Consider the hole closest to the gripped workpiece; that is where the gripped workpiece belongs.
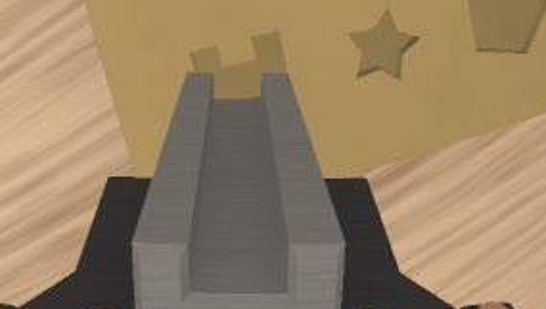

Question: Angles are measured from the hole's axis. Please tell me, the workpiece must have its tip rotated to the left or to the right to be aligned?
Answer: To the left.
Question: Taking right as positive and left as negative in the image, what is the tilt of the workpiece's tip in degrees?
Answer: 4°
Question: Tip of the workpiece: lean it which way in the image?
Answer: Left
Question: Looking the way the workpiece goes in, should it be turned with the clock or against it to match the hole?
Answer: Against it
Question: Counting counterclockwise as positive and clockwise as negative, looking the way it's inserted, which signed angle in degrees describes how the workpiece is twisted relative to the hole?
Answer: -14°
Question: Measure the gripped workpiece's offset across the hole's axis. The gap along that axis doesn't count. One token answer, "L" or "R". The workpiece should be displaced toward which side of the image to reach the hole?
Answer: R
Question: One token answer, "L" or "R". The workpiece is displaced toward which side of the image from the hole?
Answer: L
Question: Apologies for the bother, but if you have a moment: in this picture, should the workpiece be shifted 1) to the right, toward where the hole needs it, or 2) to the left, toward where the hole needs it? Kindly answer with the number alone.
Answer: 1
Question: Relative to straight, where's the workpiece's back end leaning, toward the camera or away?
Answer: It's leaning toward the camera.
